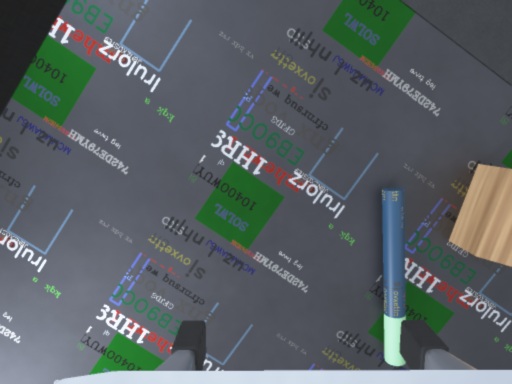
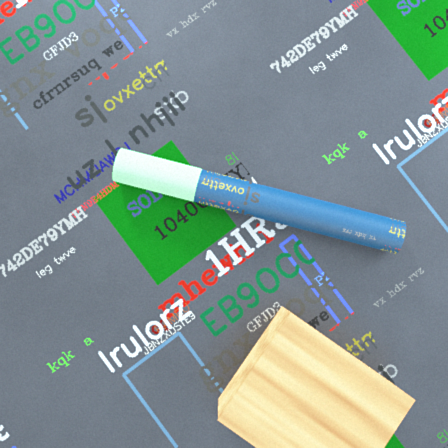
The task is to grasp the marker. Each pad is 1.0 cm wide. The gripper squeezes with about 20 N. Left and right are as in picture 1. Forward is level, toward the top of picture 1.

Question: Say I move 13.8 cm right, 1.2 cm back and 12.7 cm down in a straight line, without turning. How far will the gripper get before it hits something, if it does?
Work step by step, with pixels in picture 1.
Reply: Path of the gripper's tip: [302, 337] to [484, 252]
Height above the table: 17.3 cm to 4.6 cm
Nothing is in the way.
Answer: All the way
